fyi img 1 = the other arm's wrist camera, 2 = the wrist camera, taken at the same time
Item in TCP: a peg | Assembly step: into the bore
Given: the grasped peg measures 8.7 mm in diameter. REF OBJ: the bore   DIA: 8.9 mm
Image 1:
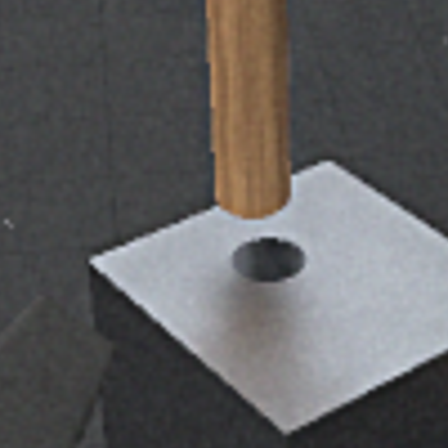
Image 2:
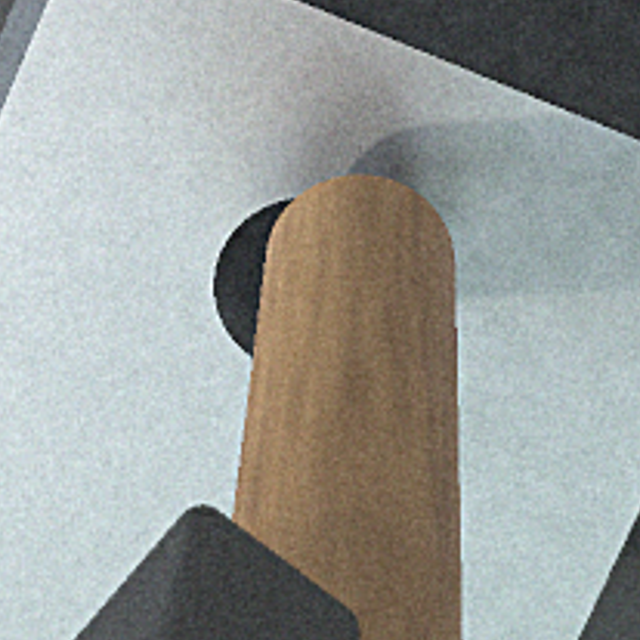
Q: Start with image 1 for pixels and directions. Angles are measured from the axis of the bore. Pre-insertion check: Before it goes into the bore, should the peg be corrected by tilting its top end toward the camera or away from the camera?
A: Its top end should be tilted 3° away from the camera.

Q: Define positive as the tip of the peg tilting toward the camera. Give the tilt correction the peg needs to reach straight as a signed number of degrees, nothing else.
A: 3

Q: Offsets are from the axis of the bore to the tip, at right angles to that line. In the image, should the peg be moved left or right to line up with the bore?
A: Right

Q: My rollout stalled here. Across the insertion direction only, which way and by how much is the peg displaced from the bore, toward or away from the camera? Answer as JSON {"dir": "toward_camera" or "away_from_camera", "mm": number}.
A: {"dir": "away_from_camera", "mm": 3.8}
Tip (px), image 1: (253, 202)
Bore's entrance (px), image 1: (268, 259)
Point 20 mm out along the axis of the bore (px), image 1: (266, 111)
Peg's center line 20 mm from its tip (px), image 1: (248, 54)
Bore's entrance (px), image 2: (306, 286)
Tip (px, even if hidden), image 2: (360, 257)
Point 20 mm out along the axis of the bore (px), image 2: (311, 448)
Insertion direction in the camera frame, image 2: [-0.01, -0.21, 0.98]
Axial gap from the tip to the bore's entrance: 5.6 mm
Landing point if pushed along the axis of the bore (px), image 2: (358, 218)
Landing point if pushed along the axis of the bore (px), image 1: (254, 241)

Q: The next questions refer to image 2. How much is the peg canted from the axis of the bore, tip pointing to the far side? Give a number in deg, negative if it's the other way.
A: -1
